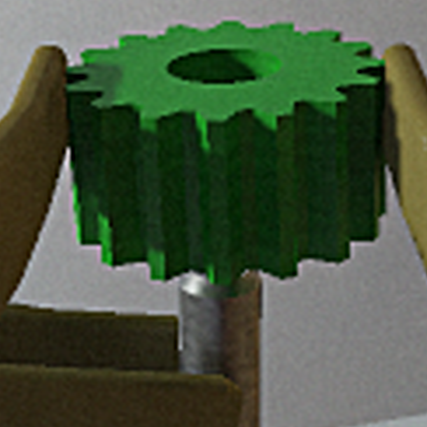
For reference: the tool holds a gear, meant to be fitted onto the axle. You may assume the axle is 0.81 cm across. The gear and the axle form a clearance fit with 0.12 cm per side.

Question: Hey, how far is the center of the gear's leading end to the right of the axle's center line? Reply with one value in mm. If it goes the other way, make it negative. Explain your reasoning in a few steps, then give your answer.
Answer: Leading end at [230, 214], axle at [219, 267]
Gap along the axis ≈ 6.3 mm
Pushed straight on, it lands at [230, 275]
Its miss has a component of 10.4 px to the right
Scale that way ≈ 10.44 px/mm
Offset = 10.4 / 10.44 = 1.0 mm
Answer: 1.0

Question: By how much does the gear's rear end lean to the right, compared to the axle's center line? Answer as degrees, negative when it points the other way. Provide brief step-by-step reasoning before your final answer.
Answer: Leading end at [230, 214]
10 mm back along its center line: [226, 114]
If it were straight, that would be at [230, 114]
The difference has a component of 4.0 px to the left
At about 10.97 px/mm, that's 4.0 / 10.97 = 0.4 mm
Its rear end leans asin(0.4 / 10) = 2° that way, so its leading end points to the right
Answer: -2

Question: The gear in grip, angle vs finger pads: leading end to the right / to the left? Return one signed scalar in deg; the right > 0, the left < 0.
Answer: 2

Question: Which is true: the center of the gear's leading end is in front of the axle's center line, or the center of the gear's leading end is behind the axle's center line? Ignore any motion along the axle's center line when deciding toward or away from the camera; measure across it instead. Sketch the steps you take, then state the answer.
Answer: Leading end at [230, 214], axle at [219, 267]
Gap along the axis ≈ 6.3 mm
Pushed straight on, it lands at [230, 275]
Its miss has a component of 8.4 px toward the viewer
Scale that way ≈ 4.63 px/mm
Offset = 8.4 / 4.63 = 1.8 mm
Answer: in front
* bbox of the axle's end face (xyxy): [191, 255, 248, 280]
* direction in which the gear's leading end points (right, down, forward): [0.04, 0.94, 0.34]
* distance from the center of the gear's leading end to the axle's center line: 2.1 mm
